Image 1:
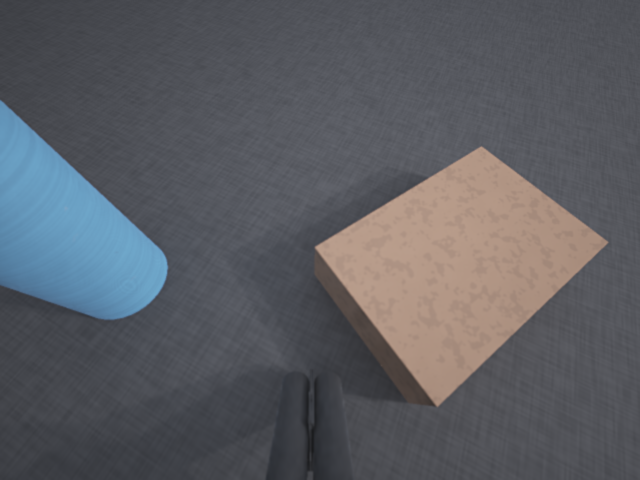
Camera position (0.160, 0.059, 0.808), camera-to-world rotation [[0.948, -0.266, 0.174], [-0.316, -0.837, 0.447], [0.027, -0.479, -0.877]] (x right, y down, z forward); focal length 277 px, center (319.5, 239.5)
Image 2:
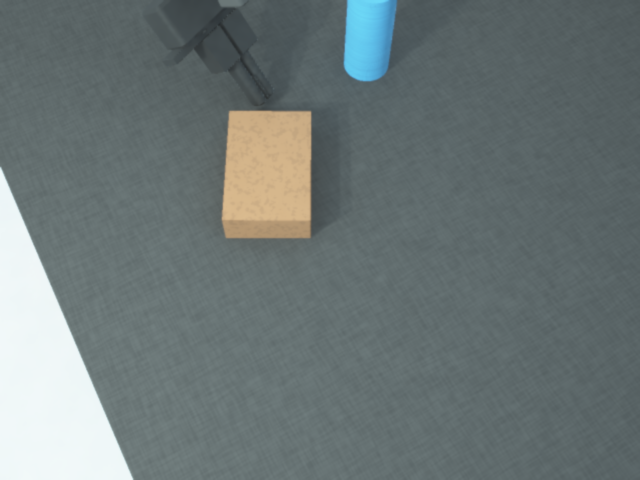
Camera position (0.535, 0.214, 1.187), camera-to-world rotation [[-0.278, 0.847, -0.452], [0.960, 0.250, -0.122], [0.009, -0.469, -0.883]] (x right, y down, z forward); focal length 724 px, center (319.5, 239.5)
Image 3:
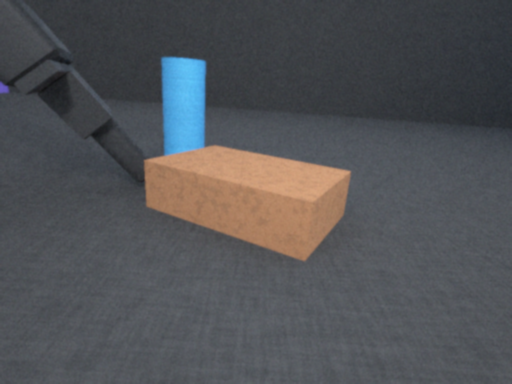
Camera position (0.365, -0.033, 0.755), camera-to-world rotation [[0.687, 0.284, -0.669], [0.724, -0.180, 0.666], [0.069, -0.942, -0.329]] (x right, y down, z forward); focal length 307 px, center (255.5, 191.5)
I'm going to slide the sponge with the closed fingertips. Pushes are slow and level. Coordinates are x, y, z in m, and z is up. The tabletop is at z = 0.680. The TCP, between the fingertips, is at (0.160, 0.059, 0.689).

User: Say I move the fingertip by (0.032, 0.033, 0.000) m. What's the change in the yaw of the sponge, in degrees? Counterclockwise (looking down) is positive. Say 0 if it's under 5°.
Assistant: -11

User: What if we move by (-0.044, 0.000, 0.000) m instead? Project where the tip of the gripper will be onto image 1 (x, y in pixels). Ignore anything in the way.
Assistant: (192, 433)

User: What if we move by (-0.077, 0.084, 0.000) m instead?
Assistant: (100, 254)

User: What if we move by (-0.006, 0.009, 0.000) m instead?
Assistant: (291, 370)
